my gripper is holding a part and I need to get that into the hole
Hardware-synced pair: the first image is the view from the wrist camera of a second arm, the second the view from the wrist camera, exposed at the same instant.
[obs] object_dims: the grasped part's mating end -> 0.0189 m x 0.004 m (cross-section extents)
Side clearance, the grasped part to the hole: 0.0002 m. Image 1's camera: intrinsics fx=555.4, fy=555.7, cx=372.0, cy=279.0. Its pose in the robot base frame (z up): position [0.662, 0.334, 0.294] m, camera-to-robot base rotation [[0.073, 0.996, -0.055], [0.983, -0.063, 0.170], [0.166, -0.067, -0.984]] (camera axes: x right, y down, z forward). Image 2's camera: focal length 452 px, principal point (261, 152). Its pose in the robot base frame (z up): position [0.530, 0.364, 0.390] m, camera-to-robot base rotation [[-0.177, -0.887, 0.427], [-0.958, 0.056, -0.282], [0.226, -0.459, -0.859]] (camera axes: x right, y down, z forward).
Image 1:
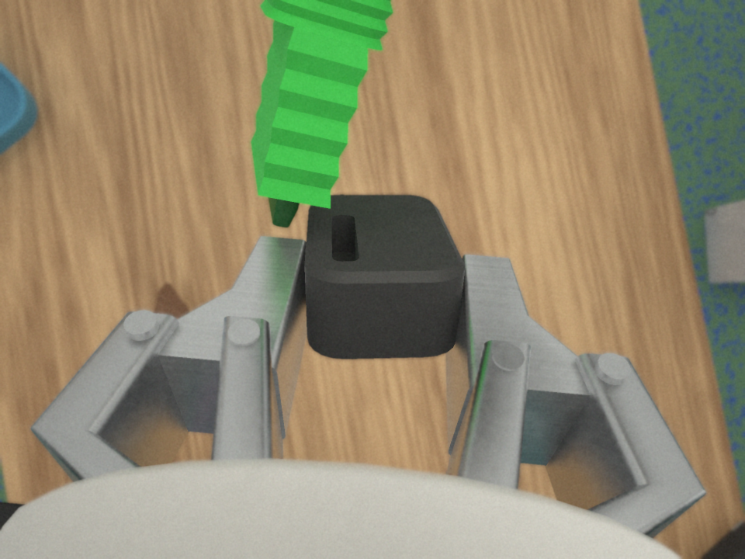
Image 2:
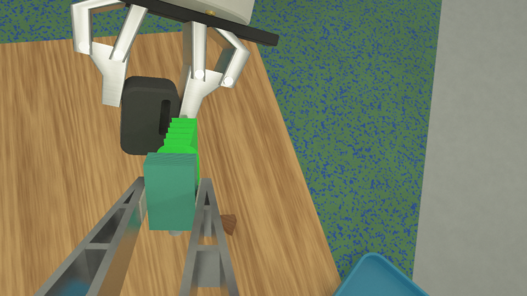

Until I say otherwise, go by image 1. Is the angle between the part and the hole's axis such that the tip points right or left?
Left

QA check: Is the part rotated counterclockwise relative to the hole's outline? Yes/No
Yes

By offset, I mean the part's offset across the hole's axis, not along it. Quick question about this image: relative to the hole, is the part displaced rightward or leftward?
It's displaced leftward.

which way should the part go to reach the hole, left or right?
right

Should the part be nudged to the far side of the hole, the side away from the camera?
No

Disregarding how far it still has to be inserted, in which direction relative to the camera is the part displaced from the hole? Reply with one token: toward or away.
away
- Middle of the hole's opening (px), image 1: (344, 236)
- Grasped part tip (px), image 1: (278, 210)
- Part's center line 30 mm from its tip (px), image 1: (314, 45)
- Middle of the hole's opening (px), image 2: (164, 117)
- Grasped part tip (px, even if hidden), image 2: (187, 137)
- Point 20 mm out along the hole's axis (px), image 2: (168, 136)
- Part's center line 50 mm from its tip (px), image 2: (172, 191)
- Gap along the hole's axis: 0.1 cm
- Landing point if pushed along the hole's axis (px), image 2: (187, 136)
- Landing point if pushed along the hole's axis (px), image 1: (278, 215)

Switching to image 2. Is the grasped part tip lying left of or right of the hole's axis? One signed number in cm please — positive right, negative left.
0.8

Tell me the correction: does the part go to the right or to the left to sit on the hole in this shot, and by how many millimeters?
To the left, 8 millimeters
